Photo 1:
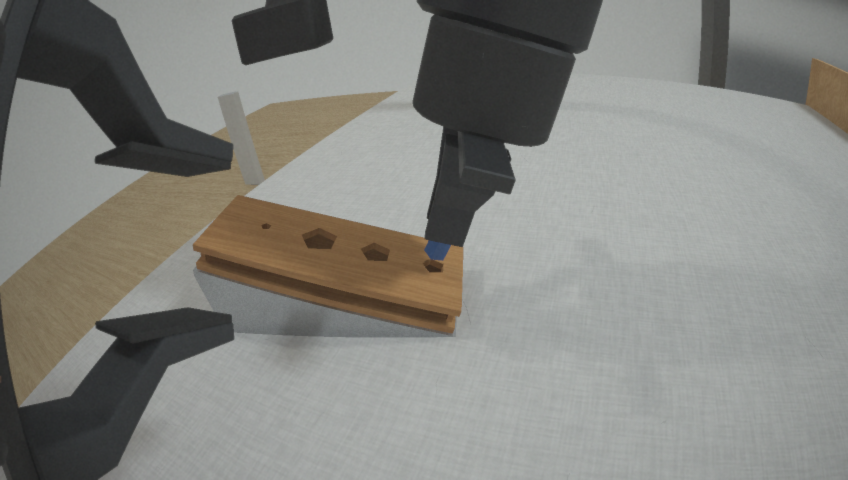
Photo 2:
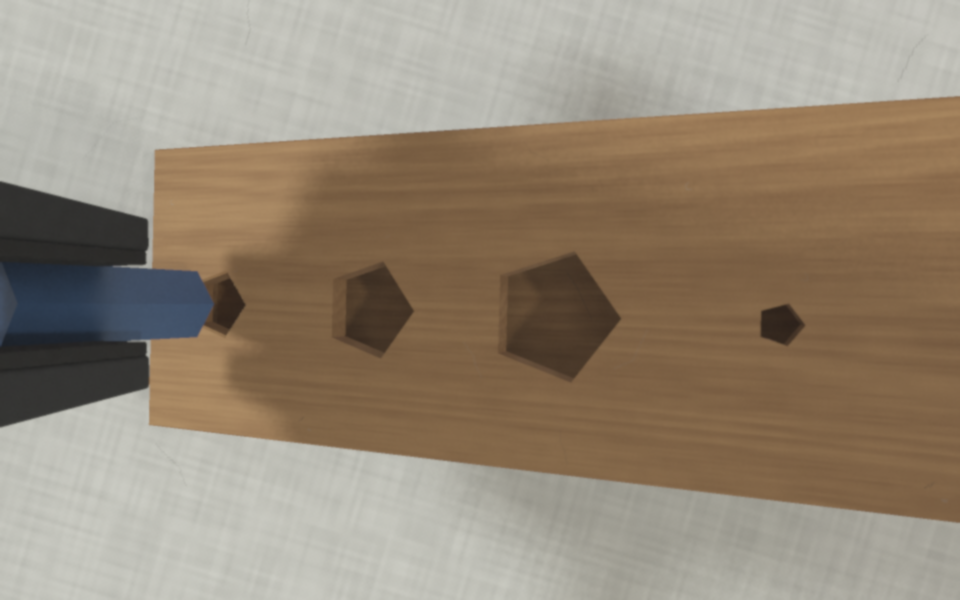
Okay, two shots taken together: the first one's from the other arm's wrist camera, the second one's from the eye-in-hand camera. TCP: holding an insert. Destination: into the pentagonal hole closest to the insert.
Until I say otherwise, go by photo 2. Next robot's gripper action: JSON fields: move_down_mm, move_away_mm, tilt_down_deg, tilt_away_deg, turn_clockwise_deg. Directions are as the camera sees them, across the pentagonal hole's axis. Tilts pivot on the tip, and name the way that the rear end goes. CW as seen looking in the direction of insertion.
{"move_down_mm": 0.0, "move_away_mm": 1.3, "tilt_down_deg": 1, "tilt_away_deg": -8, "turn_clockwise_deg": 2}
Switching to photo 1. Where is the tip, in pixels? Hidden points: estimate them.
(434, 253)
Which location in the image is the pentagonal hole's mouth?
(433, 265)
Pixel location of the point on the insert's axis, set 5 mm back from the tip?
(438, 246)
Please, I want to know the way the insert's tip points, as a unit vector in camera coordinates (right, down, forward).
[-0.35, 0.75, 0.56]
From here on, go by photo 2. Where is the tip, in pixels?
(190, 304)
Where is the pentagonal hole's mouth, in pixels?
(217, 303)
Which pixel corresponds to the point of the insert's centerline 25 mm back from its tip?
(37, 303)
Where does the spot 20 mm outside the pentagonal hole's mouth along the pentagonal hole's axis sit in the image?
(127, 304)
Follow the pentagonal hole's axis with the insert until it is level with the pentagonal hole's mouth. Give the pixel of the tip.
(222, 304)
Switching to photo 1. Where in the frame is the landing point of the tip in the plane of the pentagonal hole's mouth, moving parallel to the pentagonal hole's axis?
(431, 265)
